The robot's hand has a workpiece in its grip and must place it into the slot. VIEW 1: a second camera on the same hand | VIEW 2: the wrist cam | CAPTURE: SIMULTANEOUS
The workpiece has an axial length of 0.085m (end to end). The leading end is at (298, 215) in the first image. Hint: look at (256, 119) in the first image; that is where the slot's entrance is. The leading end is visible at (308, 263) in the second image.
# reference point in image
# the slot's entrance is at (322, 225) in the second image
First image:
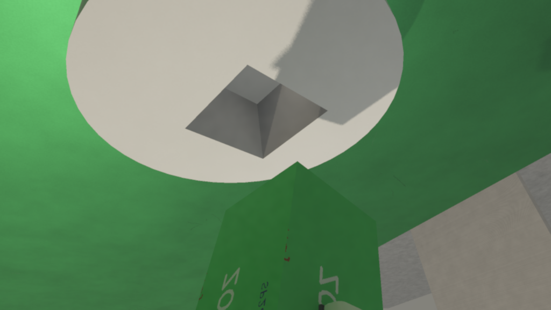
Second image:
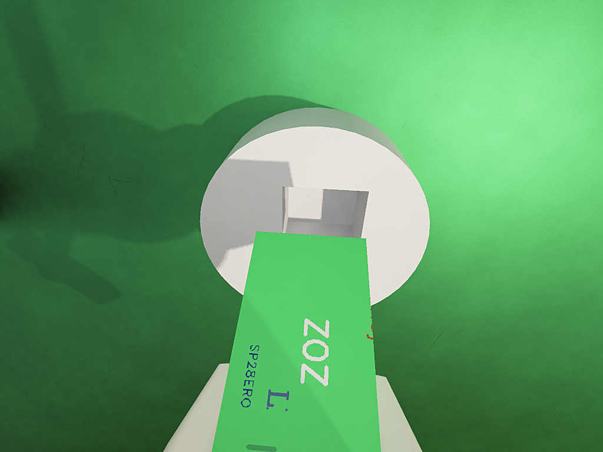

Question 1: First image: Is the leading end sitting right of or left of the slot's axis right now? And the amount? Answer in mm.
11.8 mm right

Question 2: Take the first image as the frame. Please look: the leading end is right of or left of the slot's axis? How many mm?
11.8 mm right

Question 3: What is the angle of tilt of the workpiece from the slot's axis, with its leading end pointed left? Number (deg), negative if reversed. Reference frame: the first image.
-13

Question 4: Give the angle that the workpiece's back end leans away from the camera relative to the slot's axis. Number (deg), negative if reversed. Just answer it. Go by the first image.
-14

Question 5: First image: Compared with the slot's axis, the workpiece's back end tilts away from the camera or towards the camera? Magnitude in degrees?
14° towards

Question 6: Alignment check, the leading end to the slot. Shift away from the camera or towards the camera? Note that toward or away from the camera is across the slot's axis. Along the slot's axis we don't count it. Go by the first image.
Towards

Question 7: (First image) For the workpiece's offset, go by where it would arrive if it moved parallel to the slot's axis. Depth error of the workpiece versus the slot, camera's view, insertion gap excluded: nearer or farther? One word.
farther
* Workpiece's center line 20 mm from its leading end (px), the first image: (293, 263)
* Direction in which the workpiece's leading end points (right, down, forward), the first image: [0.14, -0.67, 0.73]
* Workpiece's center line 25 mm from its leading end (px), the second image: (305, 322)
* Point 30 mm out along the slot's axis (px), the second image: (322, 259)
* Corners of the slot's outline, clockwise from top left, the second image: (282, 186), (369, 191), (357, 259), (282, 254)
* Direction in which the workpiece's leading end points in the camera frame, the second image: [0.08, -0.79, 0.61]
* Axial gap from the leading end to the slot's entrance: 45.8 mm
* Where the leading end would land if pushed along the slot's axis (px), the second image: (312, 208)
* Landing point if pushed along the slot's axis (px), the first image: (283, 120)
